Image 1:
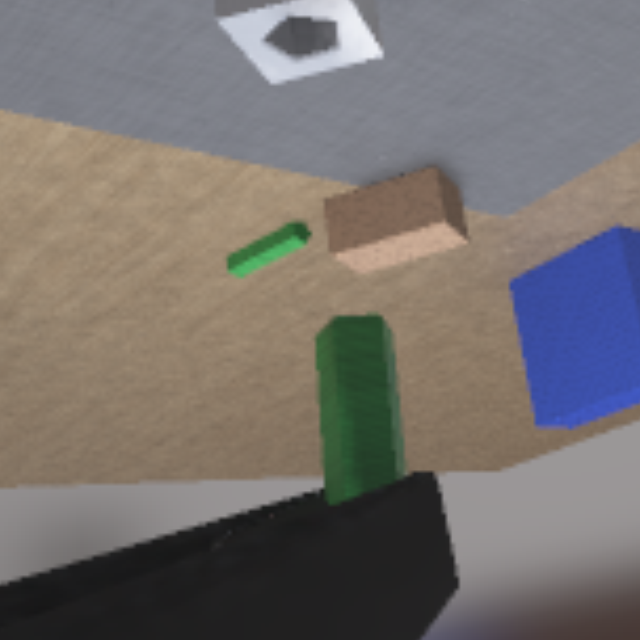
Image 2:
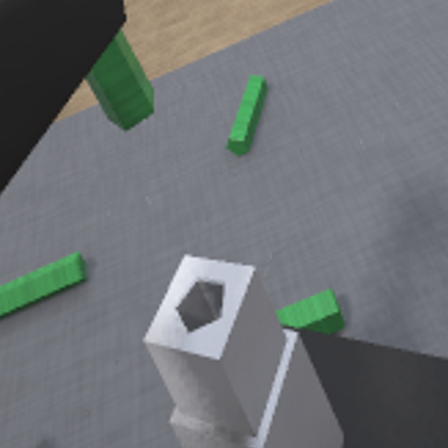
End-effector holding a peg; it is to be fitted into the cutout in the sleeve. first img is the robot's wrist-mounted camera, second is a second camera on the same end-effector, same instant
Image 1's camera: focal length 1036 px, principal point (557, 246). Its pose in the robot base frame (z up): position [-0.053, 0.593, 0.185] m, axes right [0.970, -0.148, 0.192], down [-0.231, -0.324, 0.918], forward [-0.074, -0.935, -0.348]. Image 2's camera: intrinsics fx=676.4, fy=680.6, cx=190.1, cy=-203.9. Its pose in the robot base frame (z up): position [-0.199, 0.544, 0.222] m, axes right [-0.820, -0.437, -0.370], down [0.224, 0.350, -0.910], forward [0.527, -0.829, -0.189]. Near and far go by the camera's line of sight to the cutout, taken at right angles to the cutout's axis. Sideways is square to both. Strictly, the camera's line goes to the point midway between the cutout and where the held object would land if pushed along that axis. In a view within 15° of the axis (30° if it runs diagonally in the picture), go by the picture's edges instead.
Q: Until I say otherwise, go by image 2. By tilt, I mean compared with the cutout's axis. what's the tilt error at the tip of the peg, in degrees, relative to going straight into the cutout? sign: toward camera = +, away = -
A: -4°
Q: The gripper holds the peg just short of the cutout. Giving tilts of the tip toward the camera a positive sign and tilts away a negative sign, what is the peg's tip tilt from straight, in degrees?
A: -4°
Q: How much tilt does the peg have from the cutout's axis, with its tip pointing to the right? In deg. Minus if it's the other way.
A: 3
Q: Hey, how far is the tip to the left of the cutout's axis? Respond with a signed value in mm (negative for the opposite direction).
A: -4.7
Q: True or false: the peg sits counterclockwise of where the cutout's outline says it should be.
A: True.
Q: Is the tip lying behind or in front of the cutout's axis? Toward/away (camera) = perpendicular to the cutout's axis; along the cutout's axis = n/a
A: Behind
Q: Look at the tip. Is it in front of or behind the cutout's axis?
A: Behind
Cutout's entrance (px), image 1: (304, 38)
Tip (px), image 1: (354, 327)
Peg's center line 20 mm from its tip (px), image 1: (365, 459)
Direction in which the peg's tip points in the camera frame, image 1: [-0.16, -0.89, 0.43]
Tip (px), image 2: (134, 110)
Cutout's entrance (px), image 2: (200, 302)
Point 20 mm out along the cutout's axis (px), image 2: (166, 231)
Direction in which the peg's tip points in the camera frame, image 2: [0.39, 0.88, 0.27]
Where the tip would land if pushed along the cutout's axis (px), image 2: (211, 276)
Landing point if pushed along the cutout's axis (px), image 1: (319, 58)
